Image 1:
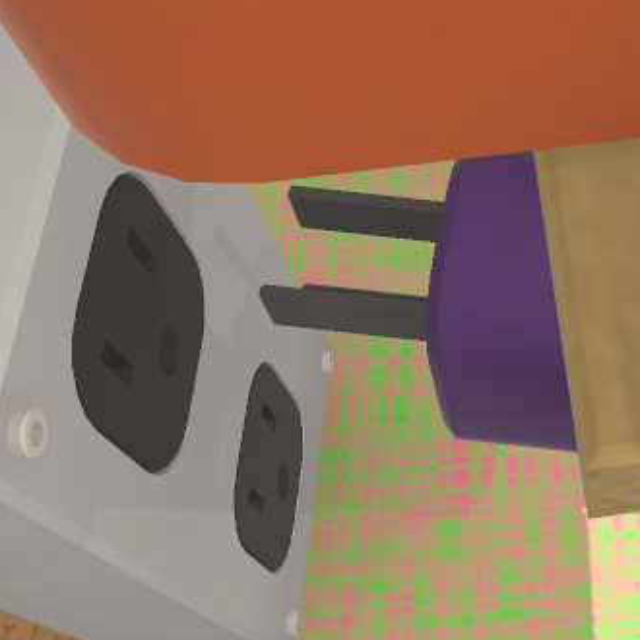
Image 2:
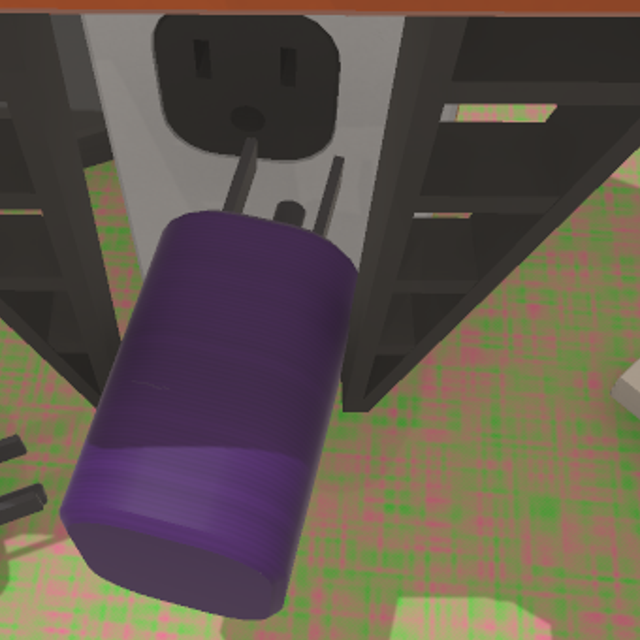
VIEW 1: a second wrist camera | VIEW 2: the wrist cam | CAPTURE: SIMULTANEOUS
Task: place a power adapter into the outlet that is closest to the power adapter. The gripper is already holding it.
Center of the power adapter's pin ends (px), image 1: [290, 277]
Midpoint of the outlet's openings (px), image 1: [149, 328]
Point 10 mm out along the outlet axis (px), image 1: [243, 329]
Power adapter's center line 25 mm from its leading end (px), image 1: [507, 301]
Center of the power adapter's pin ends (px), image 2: [293, 183]
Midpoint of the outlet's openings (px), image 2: [246, 90]
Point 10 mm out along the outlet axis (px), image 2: [235, 140]
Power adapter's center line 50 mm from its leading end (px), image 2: [200, 488]
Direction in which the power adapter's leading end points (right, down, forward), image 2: [0.26, -0.88, 0.40]
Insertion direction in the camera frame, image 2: [0.16, -0.88, 0.44]
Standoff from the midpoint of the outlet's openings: 12.5 mm
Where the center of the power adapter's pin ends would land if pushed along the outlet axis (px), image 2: [304, 121]
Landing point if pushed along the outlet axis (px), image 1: [180, 276]
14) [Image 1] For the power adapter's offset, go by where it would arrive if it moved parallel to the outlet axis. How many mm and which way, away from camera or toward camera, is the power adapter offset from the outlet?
8.6 mm away from the camera.
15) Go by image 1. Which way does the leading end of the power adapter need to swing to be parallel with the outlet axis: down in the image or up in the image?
Down
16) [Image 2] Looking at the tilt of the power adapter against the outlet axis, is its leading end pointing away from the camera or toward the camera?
Toward
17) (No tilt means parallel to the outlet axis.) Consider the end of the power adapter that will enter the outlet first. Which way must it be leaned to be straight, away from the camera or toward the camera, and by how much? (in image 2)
Away from the camera, 2°
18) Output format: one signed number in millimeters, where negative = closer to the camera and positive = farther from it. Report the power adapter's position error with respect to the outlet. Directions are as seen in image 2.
3.6
